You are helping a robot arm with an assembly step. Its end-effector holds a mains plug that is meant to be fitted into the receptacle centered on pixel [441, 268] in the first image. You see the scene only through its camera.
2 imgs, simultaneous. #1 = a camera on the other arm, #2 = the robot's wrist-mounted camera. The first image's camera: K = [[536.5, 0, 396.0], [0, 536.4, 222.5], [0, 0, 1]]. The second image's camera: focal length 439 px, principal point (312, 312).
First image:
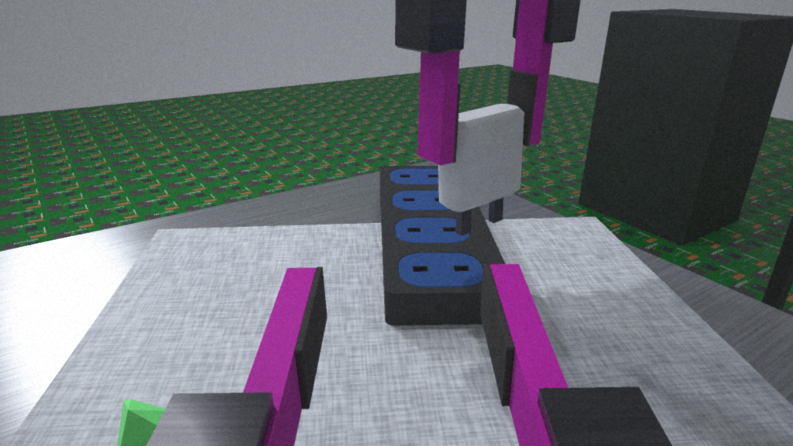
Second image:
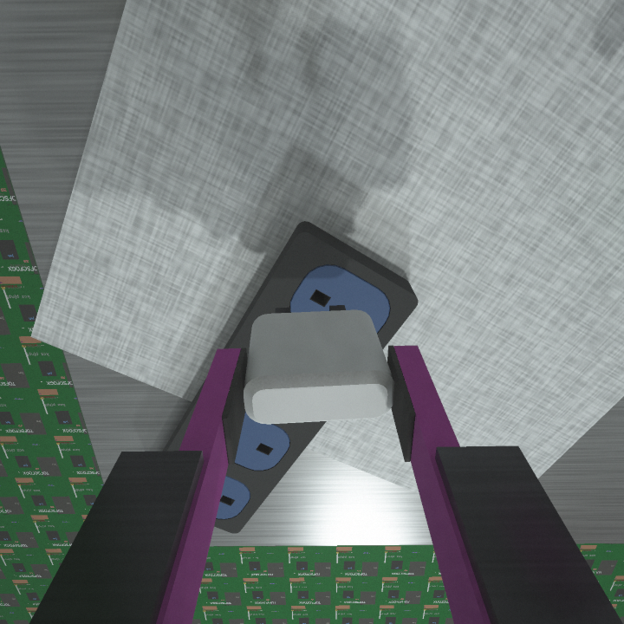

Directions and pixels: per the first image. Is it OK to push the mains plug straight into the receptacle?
No. Swing the mains plug's tail end 4° right, pivoting on its tip. Roll it 32° clockwise, as seen from its tail end. Move the mains plug 0.0185 m left. Then guide it straight in.
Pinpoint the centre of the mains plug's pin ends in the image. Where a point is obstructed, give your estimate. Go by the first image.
(479, 227)
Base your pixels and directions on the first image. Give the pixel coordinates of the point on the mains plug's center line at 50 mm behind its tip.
(481, 131)
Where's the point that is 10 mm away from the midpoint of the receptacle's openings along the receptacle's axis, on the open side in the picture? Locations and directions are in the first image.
(442, 251)
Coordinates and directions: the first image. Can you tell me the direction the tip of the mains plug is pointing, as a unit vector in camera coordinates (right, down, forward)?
[0.05, 0.90, 0.43]
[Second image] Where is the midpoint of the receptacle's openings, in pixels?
(340, 309)
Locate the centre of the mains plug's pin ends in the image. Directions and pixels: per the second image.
(310, 310)
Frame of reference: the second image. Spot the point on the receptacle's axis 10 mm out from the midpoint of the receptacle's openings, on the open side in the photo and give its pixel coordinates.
(341, 318)
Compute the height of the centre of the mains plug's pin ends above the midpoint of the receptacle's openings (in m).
0.0258 m
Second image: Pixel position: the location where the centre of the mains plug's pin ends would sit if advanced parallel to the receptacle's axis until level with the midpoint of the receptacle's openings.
(310, 285)
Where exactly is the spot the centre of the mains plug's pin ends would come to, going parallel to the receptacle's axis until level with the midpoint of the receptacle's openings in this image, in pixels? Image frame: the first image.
(476, 271)
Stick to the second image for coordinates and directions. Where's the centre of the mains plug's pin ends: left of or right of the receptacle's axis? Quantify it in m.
left, 0.0132 m
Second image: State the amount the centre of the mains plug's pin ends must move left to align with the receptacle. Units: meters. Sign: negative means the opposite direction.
-0.0132
